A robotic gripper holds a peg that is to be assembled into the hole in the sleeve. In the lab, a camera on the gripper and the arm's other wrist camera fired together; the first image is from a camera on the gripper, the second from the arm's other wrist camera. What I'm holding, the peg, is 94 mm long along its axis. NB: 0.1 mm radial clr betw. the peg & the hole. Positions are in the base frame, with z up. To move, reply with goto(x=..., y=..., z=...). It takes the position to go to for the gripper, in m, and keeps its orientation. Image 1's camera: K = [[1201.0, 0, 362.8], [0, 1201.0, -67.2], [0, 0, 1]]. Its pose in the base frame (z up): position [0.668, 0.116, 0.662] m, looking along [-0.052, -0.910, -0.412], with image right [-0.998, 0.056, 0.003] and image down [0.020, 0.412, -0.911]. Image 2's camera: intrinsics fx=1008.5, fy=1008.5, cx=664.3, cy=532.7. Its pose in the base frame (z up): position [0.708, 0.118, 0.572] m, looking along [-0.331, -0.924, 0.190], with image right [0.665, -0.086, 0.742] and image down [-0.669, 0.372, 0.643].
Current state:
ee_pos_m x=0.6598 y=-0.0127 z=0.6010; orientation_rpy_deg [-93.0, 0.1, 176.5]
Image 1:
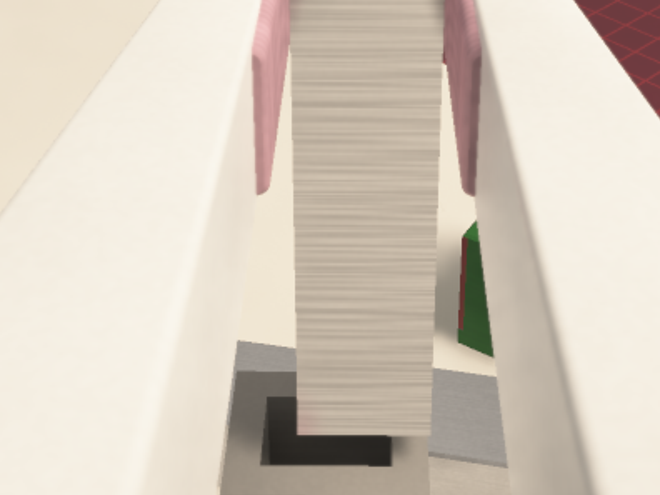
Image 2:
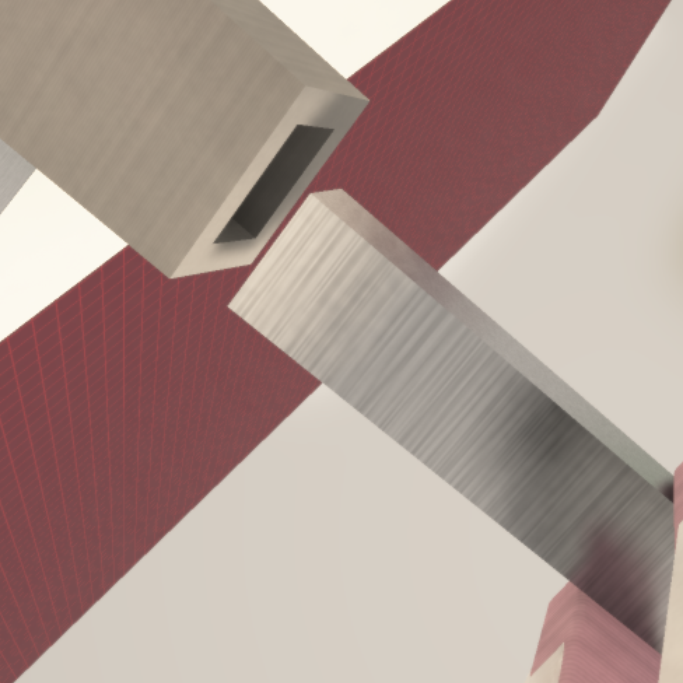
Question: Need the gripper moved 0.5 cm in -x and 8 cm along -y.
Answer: goto(x=0.6548, y=-0.0927, z=0.6010)

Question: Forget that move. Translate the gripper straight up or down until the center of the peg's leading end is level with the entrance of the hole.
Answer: goto(x=0.6598, y=-0.0127, z=0.5960)
